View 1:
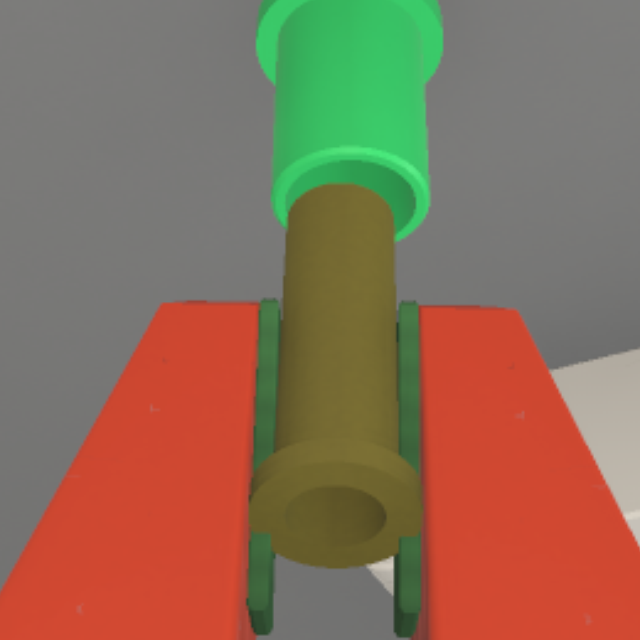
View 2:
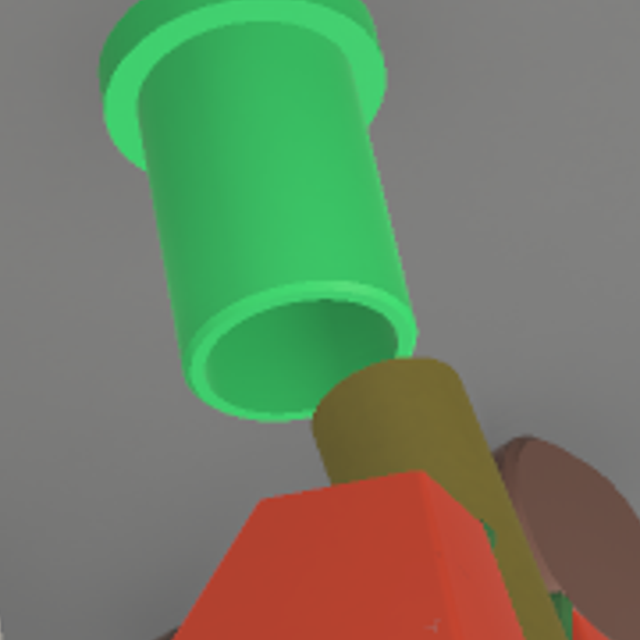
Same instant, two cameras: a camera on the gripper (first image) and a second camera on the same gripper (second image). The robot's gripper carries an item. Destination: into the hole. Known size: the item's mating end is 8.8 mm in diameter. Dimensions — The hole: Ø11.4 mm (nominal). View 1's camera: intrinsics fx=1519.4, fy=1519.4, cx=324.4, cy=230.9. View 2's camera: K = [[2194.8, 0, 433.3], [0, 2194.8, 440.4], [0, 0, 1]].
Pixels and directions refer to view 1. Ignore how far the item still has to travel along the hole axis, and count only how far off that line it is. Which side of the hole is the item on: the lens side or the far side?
the lens side

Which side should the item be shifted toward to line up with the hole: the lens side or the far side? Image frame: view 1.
the far side

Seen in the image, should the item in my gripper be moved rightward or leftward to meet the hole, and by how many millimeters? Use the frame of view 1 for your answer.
Rightward, 0.8 mm

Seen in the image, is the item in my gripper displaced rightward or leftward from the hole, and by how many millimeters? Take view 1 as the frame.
Leftward, 0.8 mm

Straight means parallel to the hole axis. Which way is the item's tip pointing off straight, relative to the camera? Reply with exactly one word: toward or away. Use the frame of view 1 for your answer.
away

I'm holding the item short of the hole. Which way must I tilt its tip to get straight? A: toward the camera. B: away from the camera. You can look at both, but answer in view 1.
A
